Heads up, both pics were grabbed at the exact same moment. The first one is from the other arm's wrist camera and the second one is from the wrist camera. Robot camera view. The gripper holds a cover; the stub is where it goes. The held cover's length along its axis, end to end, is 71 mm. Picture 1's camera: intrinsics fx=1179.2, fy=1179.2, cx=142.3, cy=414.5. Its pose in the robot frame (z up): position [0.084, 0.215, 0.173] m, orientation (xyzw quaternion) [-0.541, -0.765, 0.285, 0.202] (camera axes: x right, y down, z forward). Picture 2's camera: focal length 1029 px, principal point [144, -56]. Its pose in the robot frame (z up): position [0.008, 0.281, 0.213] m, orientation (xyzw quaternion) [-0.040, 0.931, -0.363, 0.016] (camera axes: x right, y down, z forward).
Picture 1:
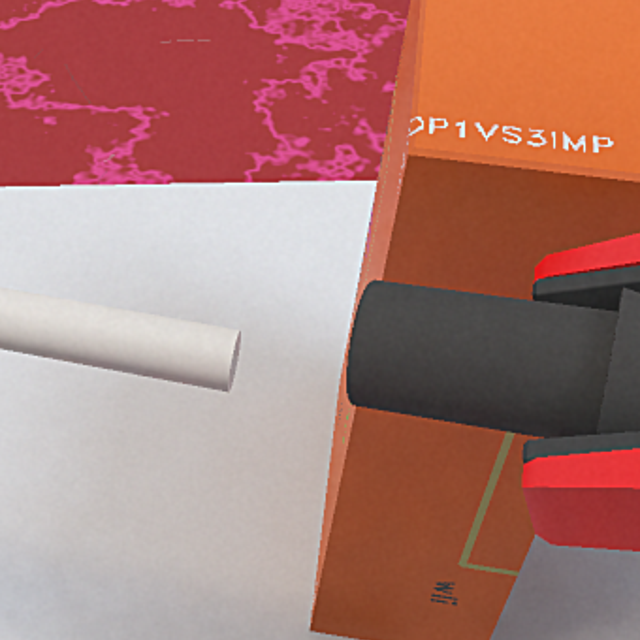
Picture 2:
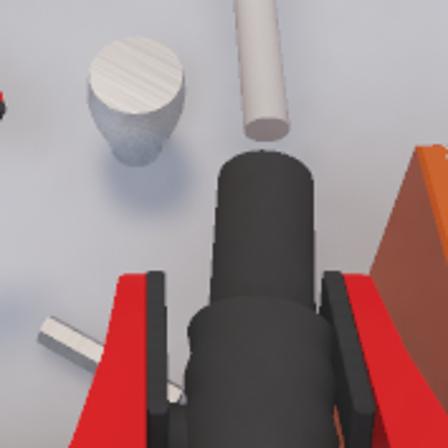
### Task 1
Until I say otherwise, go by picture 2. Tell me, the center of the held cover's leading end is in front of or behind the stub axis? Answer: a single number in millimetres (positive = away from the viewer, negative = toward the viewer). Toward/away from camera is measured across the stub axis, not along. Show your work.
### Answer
Picture 2: leading end at [265, 179], stub at [266, 130]
Picture 1: leading end at [361, 342], stub at [234, 361]
Let g be the gap along the axis, d the offset away from picture 2's camera, and s the offset to the right in picture 2
s ≈ -0.8 mm
In picture 2 it looks 6.6 mm out along the axis: 0.85 g + 0.53 d = 6.6
In picture 1 it looks -4.2 mm across the axis (down is positive): 0.58 d - 0.81 s = -4.2
Solving: g = 13.0 mm, d = -8.4 mm
Answer: -8.4
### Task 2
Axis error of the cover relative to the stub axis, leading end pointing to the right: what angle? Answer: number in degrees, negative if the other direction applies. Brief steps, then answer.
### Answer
Leading end at [265, 179]
30 mm back along its center line: [259, 389]
If it were straight, that would be at [286, 408]
The difference has a component of 24.1 px to the left
At about 8.69 px/mm, that's 24.1 / 8.69 = 2.8 mm
Its rear end leans asin(2.8 / 30) = 5° that way, so its leading end points to the right
Answer: 5
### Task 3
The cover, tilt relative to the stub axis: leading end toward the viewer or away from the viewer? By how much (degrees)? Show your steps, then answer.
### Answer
If it were straight, the cover would be seen about 61° from end-on
It's seen about 51° from end-on
Its rear end leans 61 - 51 = 10° toward the viewer, so its leading end points away from the viewer
Answer: 10° away
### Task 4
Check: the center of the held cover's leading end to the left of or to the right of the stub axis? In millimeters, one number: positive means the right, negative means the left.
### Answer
-0.8
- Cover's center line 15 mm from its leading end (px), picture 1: [512, 365]
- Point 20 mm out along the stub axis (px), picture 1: [417, 394]
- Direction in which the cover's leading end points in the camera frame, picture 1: [-0.92, -0.17, 0.35]
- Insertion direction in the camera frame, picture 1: [-0.97, -0.19, 0.16]
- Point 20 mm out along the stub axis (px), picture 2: [278, 254]
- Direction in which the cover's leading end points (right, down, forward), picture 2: [0.11, -0.62, 0.77]
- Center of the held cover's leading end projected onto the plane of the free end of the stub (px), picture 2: [258, 99]
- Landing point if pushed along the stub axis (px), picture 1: [235, 320]
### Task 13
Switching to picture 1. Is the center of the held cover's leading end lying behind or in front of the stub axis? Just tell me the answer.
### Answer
In front
